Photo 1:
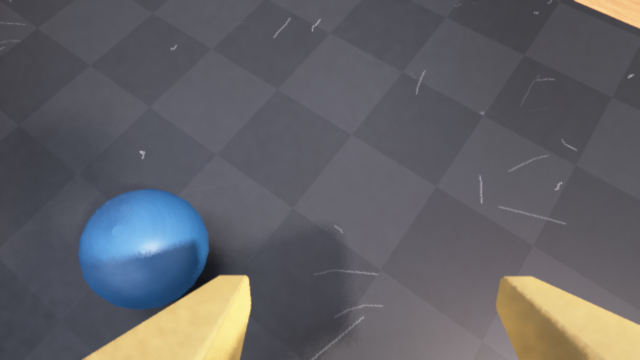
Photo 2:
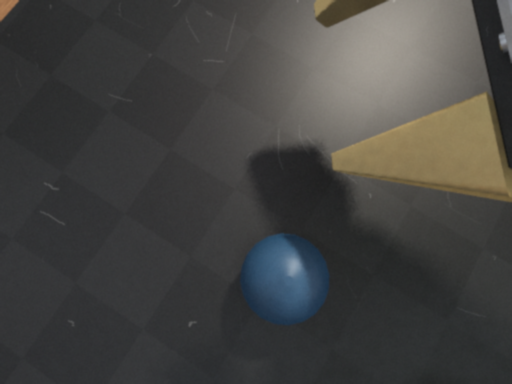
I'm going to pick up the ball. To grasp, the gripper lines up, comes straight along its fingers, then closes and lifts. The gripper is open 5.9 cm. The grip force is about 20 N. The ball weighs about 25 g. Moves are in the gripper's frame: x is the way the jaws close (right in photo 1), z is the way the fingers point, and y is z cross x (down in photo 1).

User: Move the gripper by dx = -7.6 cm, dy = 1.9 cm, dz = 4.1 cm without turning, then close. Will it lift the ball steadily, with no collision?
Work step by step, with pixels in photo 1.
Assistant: Open fingertips: (67, 261) and (229, 261)
Their height above the table: 2.2 cm
Way in: clear.
The fingers overlap it by 1.7 cm from their tips.
Width at the pads: 4.1 cm
Once gripped, the pads press on it about 15° from head-on.
Weight: about 25 g
Center of mass: (147, 247)
The pads can hold that.
Answer: Yes.

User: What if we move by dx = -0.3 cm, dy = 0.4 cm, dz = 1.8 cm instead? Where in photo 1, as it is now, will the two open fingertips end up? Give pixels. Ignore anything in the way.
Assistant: (252, 263) and (460, 263)

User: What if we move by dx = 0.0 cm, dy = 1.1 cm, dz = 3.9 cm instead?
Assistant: (274, 245) and (446, 246)
